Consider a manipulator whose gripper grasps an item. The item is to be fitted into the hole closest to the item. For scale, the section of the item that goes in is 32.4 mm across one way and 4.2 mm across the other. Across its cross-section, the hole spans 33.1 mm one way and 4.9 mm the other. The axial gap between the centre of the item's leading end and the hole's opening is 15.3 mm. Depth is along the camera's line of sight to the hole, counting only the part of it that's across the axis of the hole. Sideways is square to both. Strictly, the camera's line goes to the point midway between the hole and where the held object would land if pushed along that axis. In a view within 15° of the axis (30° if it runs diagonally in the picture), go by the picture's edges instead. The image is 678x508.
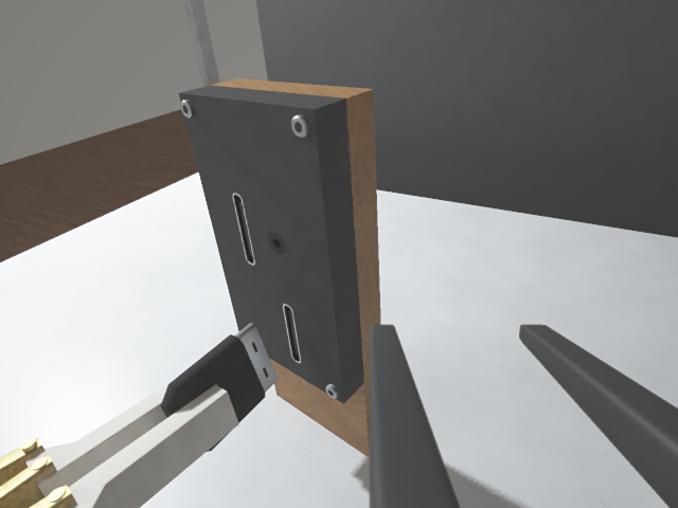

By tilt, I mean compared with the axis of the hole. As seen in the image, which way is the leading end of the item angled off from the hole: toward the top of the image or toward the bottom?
top

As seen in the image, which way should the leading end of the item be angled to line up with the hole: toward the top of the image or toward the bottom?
bottom

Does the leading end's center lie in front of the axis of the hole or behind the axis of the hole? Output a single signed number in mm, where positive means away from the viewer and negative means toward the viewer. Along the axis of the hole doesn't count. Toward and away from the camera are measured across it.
1.3

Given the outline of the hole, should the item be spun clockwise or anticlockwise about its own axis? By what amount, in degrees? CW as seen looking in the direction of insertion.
Clockwise, 11°
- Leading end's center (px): (264, 352)
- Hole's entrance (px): (292, 334)
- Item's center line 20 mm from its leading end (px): (230, 383)
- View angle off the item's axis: 66°
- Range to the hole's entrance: 20.5 cm
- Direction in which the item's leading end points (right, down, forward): [0.60, -0.49, 0.64]
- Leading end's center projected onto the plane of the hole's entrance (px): (289, 333)
